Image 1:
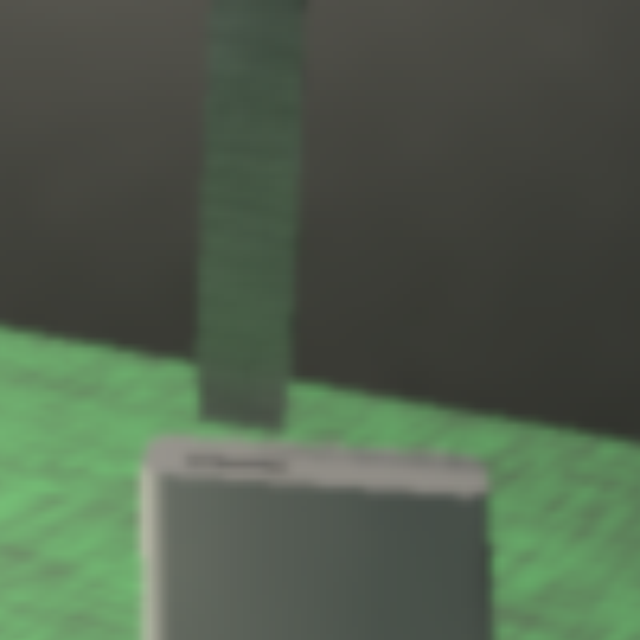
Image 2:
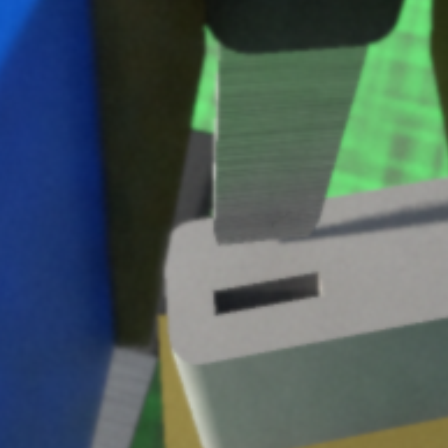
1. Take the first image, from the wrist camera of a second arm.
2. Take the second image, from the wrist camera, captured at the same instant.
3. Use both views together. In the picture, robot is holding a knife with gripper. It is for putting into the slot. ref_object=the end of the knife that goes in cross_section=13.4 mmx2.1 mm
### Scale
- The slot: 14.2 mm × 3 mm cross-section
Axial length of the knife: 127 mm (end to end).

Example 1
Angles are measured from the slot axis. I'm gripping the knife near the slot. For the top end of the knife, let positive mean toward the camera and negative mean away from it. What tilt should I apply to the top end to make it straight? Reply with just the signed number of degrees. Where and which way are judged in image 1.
-6

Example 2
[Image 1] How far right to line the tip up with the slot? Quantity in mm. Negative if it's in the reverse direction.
-0.7

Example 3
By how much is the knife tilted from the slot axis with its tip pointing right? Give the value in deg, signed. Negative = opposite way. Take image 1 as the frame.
-4

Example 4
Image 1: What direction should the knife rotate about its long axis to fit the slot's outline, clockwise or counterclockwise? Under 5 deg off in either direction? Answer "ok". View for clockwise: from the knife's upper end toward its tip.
ok

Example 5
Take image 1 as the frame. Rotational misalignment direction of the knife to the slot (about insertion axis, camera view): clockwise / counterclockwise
clockwise

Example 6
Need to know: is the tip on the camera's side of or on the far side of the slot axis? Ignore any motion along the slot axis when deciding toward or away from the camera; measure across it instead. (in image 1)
far side

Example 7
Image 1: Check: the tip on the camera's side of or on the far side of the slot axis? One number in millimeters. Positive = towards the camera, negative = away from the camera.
-5.9

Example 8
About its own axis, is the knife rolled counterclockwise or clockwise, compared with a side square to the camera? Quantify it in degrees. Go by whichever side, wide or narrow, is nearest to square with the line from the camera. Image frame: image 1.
Unclear from this view: somewhere between 25 deg clockwise and 7 deg counterclockwise. I'd look again from closer, or from another side.

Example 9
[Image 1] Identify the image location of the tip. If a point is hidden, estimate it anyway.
x=241, y=425

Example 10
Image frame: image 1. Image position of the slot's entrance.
x=237, y=463

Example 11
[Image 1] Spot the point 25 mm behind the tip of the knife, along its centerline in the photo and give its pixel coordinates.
x=248, y=250

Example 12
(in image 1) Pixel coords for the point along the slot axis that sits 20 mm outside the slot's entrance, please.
x=233, y=315

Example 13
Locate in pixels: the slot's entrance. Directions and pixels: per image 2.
x=268, y=293

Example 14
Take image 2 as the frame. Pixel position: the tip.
x=263, y=236

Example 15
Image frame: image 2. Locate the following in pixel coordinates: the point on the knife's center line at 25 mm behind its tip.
x=273, y=170

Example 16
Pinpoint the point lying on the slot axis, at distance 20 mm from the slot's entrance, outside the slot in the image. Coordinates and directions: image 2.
x=262, y=231

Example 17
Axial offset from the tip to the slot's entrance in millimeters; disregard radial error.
3.4 mm

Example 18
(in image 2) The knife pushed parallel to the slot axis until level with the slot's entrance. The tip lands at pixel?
x=264, y=246

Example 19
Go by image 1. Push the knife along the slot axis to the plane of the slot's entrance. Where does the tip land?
x=241, y=450
